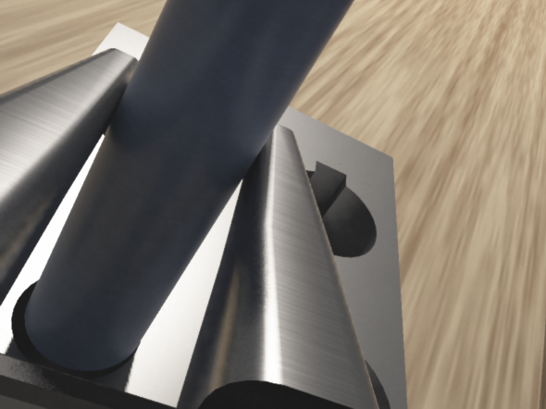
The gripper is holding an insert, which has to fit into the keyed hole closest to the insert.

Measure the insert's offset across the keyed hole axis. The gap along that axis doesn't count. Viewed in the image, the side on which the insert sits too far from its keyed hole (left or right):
Right
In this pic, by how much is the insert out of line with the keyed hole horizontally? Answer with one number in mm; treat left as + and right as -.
-1.0 mm
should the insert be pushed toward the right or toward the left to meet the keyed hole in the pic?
toward the left
